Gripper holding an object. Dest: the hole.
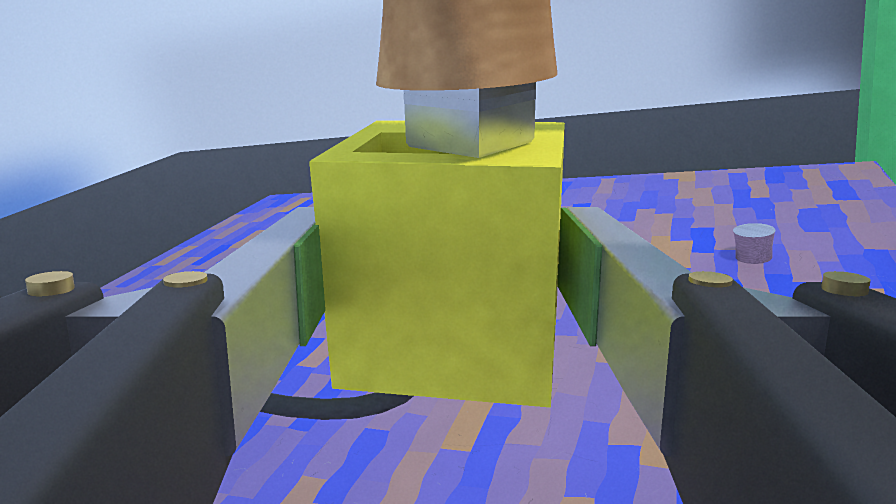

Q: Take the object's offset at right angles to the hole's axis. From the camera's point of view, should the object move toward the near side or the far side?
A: Toward the far side.
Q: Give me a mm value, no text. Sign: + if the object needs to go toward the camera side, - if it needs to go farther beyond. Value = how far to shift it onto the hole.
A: -5
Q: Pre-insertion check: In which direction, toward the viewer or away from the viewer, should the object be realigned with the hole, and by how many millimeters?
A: Away from the viewer, 5 mm
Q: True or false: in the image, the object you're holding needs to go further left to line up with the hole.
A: True
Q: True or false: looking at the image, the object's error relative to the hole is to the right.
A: True
